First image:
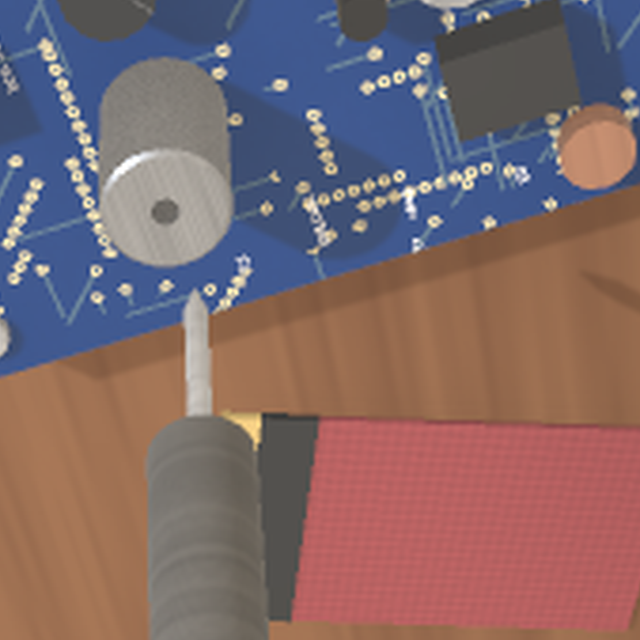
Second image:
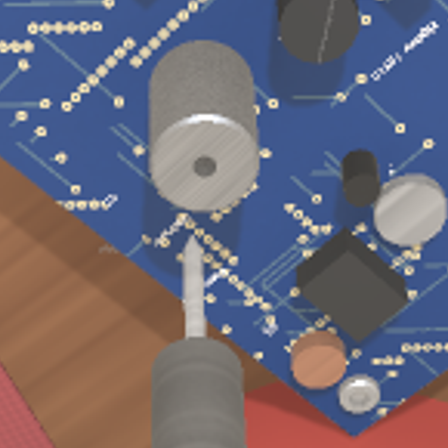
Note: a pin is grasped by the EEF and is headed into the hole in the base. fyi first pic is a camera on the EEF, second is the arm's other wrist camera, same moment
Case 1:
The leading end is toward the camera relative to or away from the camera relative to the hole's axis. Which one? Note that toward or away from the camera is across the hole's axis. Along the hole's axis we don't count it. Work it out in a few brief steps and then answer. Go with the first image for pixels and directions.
The first image: leading end at (194, 290), hole at (165, 212)
The second image: leading end at (192, 236), hole at (204, 166)
Let g be the gap along the axis, d the offset away from the first image's camera, and s the offset to the right in the first image
s ≈ 2.1 mm
In the first image it looks 6.0 mm out along the axis: 0.55 g + 0.84 d - 0.01 s = 6.0
In the second image it looks -1.5 mm across the axis (right is positive): -0.9 d + 0.44 s = -1.5
Solving: g = 6.8 mm, d = 2.7 mm
So: Away
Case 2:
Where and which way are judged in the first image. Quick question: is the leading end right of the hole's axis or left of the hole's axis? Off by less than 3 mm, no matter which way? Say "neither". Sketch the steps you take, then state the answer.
Leading end at (194, 290), hole at (165, 212)
Gap along the axis ≈ 6.9 mm
Pushed straight in, it lands at (192, 240)
Its miss has a component of 26.0 px right
Scale that way ≈ 12.46 px/mm
Offset = 26.0 / 12.46 = 2.1 mm
So: neither
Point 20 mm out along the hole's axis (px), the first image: (170, 366)
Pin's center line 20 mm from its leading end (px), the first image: (201, 454)
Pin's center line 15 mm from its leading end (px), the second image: (195, 334)
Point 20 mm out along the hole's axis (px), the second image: (210, 292)
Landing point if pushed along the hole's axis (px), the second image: (190, 194)
